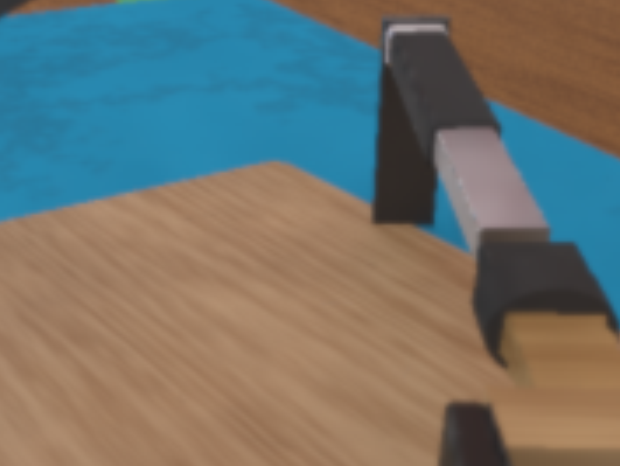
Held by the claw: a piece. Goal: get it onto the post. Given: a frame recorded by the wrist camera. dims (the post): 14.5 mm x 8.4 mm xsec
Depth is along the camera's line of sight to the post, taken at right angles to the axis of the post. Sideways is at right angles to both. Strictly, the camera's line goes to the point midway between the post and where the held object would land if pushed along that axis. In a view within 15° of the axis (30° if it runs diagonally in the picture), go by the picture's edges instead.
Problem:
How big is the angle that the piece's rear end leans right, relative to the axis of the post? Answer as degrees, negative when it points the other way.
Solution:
-1
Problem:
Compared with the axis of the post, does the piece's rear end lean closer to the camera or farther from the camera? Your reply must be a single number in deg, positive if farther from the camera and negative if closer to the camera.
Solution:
2
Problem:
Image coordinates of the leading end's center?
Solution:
(523, 270)
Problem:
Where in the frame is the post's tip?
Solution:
(513, 247)
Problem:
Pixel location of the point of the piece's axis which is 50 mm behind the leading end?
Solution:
(584, 409)
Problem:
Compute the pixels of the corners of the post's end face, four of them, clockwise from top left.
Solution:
(479, 228), (551, 227), (546, 265), (475, 266)
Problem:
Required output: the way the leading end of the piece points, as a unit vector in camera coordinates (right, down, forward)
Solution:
[0.04, -0.54, 0.84]
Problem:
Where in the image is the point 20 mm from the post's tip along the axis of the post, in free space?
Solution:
(532, 288)
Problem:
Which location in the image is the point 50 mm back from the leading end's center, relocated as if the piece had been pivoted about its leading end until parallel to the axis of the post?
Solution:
(584, 398)
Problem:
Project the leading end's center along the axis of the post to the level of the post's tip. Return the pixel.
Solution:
(512, 247)
